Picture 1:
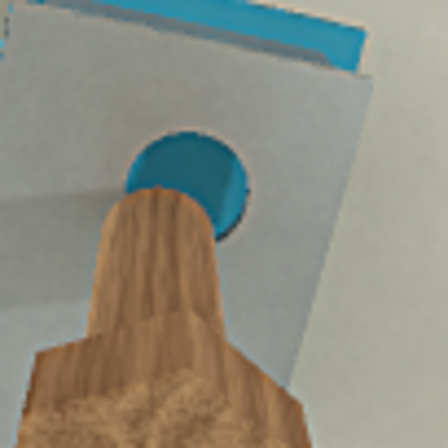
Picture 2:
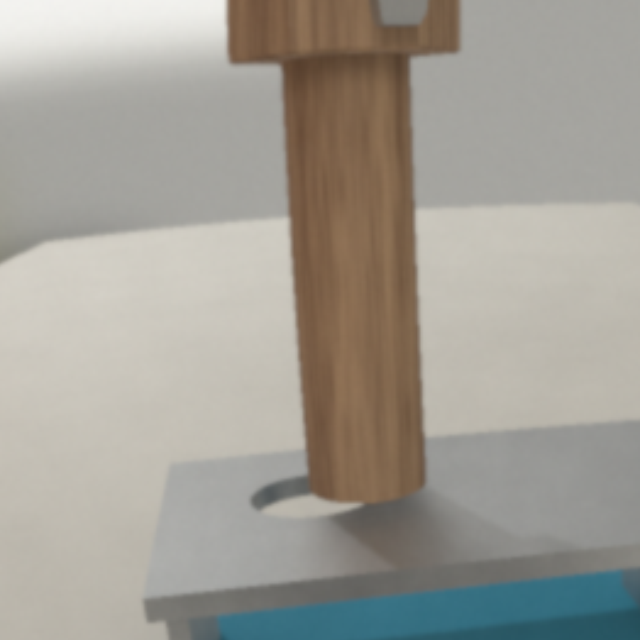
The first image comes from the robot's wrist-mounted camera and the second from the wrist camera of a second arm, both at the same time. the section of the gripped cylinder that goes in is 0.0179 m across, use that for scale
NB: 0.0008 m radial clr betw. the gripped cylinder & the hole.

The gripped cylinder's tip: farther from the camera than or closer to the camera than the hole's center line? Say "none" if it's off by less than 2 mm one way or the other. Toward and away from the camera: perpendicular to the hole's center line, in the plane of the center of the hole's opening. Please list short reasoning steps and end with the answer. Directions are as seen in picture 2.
Picture 2: tip at (367, 483), hole at (312, 494)
Picture 1: tip at (157, 241), hole at (187, 192)
Let g be the gap along the axis, d the offset away from picture 2's camera, and s the offset to the right in picture 2
s ≈ 8.5 mm
In picture 2 it looks 0.9 mm out along the axis: 0.94 g + 0.33 d - 0.01 s = 0.9
In picture 1 it looks -5.2 mm across the axis (right is positive): 0.94 d - 0.33 s = -5.2
Solving: g = 1.9 mm, d = -2.5 mm
=> Closer
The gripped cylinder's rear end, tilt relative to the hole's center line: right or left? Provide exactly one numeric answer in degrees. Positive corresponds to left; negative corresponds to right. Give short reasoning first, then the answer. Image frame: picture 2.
Tip at (367, 483)
50 mm back along its center line: (349, 148)
If it were straight, that would be at (349, 148)
The difference has a component of 0.0 px right
At about 7.14 px/mm, that's 0.0 / 7.14 = 0.0 mm
Its rear end leans asin(0.0 / 50) = 0° that way
=> 0
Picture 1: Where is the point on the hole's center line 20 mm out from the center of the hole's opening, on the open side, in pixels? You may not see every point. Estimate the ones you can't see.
(190, 234)
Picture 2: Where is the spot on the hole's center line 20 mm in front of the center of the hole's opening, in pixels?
(302, 367)
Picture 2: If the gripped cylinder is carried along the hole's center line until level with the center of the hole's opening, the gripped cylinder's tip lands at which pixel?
(368, 495)
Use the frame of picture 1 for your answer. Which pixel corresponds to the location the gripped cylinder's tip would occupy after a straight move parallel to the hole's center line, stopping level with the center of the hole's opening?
(157, 237)
